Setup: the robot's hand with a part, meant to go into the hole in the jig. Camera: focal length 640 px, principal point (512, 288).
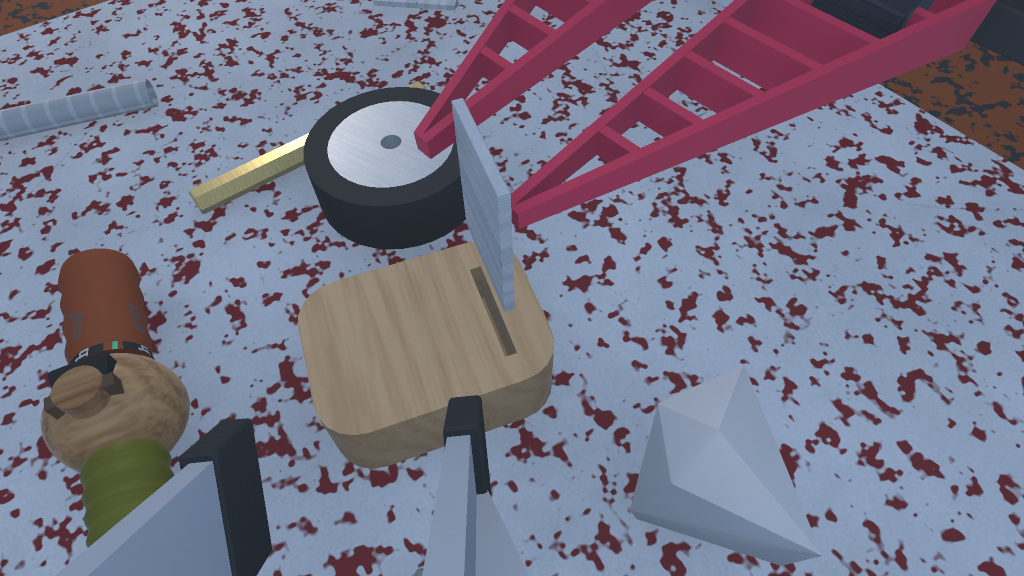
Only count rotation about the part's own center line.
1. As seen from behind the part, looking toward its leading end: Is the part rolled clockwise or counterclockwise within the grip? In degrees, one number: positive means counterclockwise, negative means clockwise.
-25
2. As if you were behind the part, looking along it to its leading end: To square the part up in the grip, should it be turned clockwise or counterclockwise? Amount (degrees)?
25° counterclockwise
